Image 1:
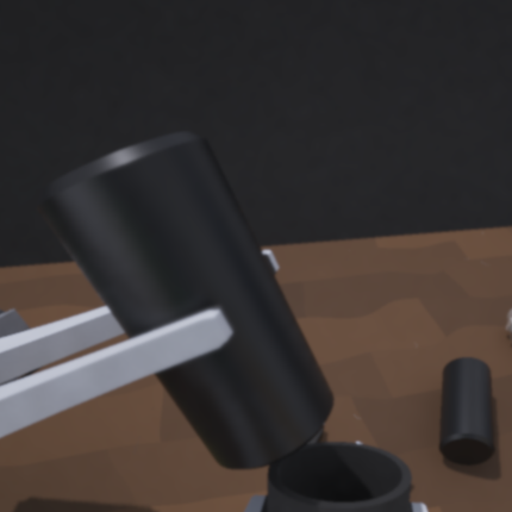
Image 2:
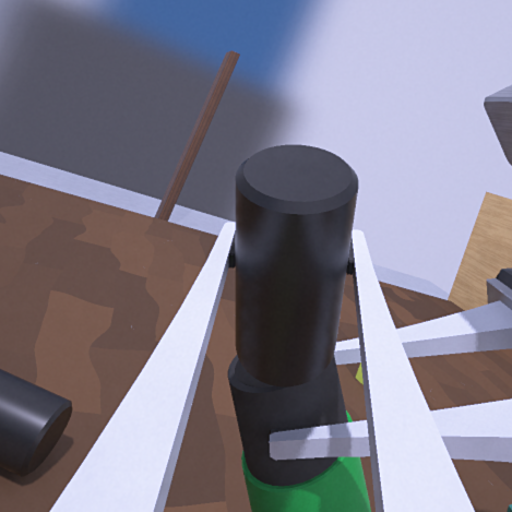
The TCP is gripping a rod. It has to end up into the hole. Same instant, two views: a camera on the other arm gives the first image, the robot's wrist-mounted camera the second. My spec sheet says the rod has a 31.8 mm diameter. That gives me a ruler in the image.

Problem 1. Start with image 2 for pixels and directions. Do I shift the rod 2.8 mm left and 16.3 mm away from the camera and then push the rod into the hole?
No. Swing the rod's back end 11 deg left and 27 deg away from the camera, pivoting on its tip. Then make that move, and push it straight in.
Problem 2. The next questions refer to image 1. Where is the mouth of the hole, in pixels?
[340, 469]
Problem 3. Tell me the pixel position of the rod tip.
[277, 428]
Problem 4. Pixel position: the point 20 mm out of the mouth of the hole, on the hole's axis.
[344, 397]
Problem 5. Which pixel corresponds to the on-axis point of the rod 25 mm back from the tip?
[226, 342]
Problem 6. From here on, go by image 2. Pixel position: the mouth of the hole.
[280, 355]
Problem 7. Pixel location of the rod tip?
[286, 341]
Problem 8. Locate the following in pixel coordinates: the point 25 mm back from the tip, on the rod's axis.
[290, 282]
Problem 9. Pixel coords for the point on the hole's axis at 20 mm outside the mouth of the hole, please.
[268, 301]
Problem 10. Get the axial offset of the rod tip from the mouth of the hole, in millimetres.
12.7
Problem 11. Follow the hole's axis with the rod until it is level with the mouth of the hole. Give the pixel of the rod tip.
[294, 379]
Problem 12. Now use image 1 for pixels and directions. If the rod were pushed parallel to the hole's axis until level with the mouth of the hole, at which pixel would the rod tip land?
[277, 475]
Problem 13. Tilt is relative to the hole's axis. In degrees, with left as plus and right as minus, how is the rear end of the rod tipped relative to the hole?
+26°
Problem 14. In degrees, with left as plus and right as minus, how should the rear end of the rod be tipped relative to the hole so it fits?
-26°
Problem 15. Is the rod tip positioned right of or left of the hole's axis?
left
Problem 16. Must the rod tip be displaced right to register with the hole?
yes
